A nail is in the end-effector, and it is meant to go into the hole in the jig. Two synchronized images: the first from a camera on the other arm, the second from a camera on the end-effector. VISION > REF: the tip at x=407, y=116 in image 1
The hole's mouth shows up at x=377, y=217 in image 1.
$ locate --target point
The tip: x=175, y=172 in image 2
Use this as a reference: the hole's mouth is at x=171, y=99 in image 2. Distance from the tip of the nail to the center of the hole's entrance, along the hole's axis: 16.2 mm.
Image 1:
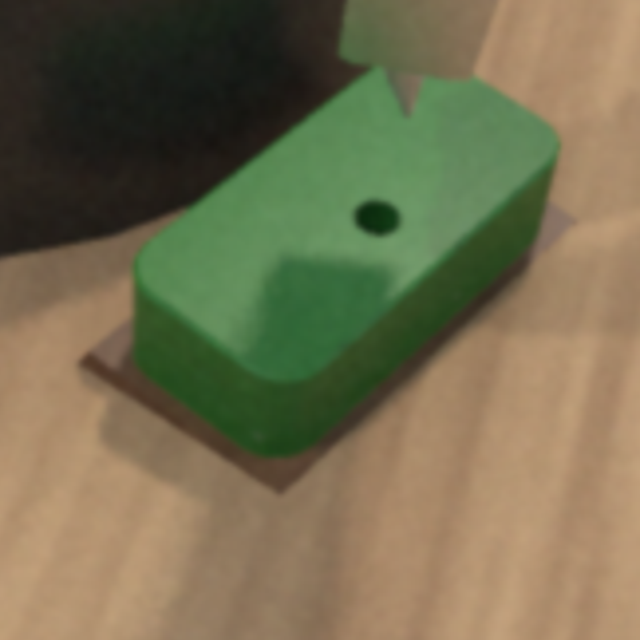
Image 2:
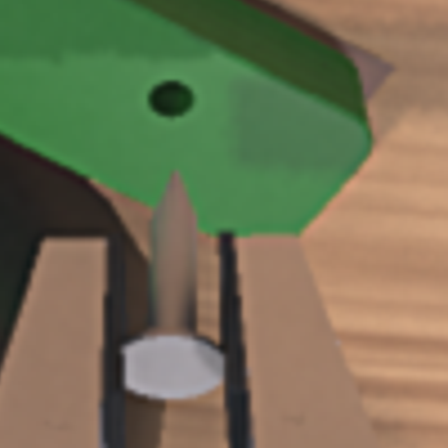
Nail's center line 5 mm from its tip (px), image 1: x=405, y=79
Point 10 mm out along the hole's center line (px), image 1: x=387, y=153
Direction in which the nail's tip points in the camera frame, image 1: [0.03, 0.68, 0.74]
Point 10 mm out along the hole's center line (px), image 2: x=171, y=149
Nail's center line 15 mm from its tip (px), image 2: x=172, y=278
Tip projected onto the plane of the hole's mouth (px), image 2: x=174, y=89
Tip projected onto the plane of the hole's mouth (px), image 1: x=390, y=222
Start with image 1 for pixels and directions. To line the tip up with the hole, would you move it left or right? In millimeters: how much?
1.5 mm left
